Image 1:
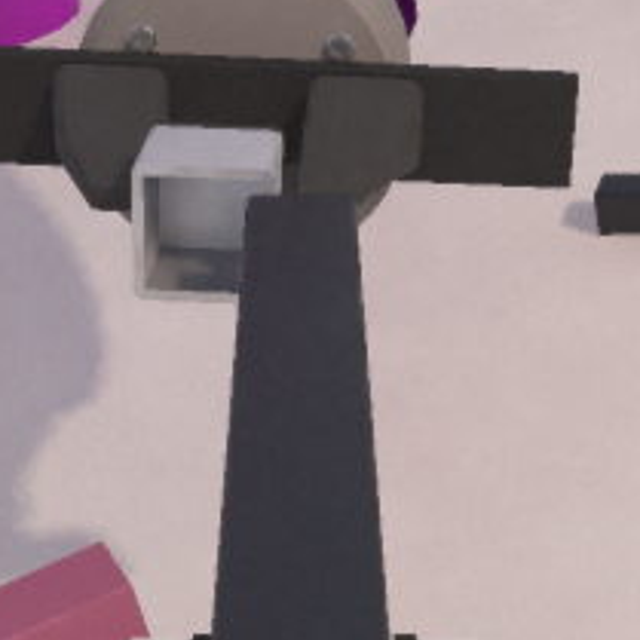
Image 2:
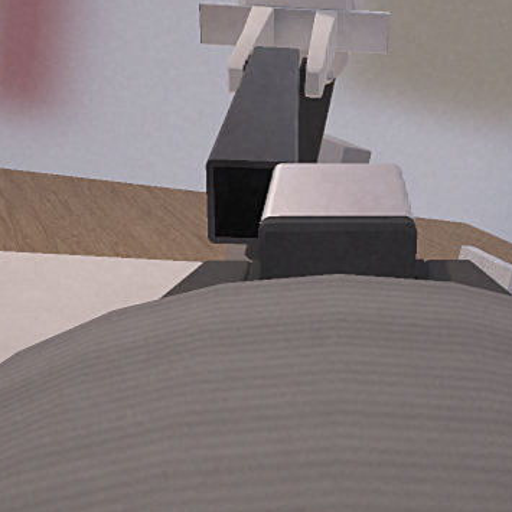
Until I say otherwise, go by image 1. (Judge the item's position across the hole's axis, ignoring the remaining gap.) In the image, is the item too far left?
No
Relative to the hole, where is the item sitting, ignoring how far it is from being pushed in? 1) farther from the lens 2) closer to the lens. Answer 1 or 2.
2
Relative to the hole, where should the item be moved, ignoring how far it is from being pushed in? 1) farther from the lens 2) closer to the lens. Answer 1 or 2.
1
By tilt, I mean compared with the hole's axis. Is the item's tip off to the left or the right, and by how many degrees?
The left, 3°
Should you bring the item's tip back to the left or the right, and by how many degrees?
The right, 3°
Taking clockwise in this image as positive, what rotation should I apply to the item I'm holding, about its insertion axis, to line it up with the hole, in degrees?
+3°
